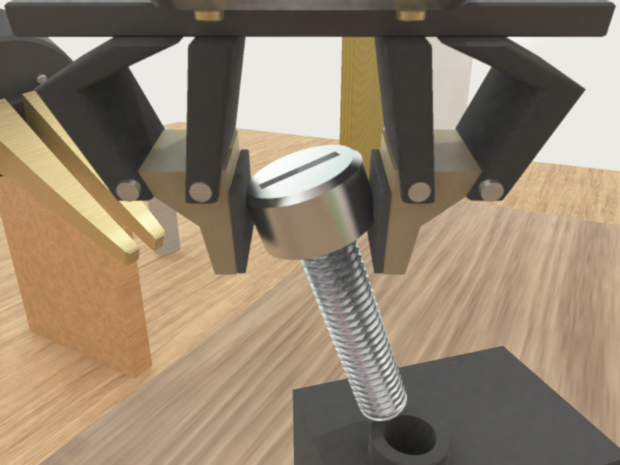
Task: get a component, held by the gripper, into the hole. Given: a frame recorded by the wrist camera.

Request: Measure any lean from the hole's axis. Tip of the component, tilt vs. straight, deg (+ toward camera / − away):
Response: -10°

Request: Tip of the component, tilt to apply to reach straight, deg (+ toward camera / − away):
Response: 10°

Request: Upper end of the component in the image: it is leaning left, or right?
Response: left

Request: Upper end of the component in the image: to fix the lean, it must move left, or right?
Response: right

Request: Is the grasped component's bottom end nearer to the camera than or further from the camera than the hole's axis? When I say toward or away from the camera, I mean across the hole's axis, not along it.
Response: Further

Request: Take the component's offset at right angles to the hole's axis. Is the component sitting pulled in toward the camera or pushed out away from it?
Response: Pushed out away from the camera, 6.9 mm.

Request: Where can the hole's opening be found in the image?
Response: (409, 434)

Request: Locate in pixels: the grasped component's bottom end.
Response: (383, 402)

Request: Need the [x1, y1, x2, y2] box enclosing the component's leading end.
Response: [361, 384, 405, 421]

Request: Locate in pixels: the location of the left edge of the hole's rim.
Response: (382, 429)

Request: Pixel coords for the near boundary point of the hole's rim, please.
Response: (408, 454)

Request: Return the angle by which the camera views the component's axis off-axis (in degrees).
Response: 42

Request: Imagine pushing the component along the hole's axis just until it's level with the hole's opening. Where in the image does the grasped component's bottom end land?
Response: (382, 413)

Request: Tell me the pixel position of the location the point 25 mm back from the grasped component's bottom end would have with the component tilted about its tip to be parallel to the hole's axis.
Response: (388, 336)

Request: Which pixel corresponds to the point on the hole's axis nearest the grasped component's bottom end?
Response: (410, 422)
